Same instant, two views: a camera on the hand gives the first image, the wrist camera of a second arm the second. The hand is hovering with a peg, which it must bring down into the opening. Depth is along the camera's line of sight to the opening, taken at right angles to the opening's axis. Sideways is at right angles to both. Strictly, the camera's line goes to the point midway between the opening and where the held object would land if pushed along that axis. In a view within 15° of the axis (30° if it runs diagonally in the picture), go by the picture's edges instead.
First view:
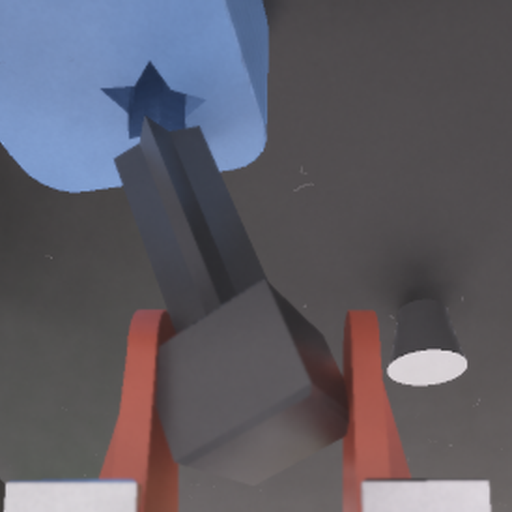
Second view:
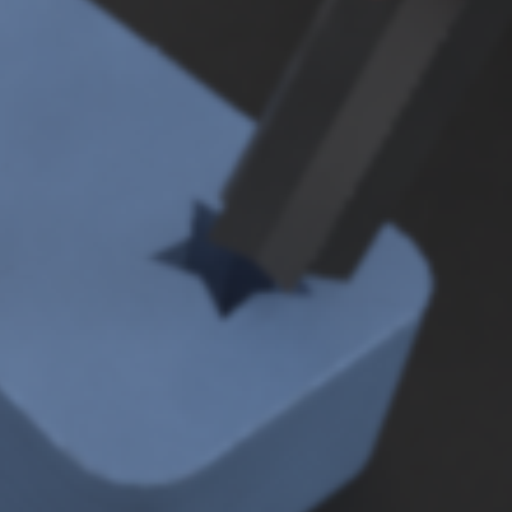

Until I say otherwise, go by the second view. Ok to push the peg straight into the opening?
No. Swing the peg's rear end 13° left and 17° toward the camera, pivoting on its leading end. Twist it 13° clockwise, as seen from its rear end. Move the peg 3.8 mm left and 2.8 mm away from the camera. Then push it straight in.
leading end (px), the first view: [161, 153]
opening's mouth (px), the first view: [155, 108]
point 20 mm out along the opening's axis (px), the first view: [146, 194]
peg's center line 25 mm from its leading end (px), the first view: [201, 253]
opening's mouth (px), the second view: [234, 257]
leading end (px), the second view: [272, 246]
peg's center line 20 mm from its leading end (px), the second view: [357, 98]
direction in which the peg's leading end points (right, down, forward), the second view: [-0.32, 0.82, 0.48]
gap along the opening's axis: 6.2 mm
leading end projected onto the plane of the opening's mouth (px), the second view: [262, 283]
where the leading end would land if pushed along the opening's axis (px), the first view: [163, 128]
